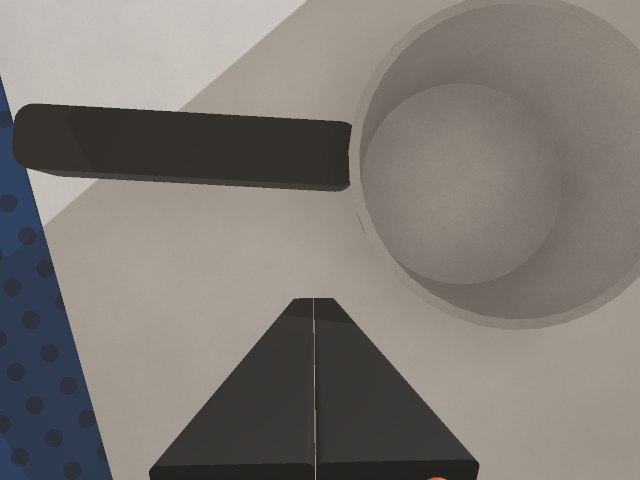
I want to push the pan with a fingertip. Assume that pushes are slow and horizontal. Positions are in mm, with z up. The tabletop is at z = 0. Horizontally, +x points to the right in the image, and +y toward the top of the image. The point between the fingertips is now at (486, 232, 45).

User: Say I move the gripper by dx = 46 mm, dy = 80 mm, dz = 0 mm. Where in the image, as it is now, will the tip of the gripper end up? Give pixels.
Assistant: (449, 69)

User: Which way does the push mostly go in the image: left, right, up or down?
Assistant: up

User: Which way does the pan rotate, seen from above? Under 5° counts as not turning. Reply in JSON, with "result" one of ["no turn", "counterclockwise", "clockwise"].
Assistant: {"result": "clockwise"}

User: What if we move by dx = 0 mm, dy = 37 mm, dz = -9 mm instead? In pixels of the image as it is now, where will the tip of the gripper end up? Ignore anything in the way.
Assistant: (313, 198)
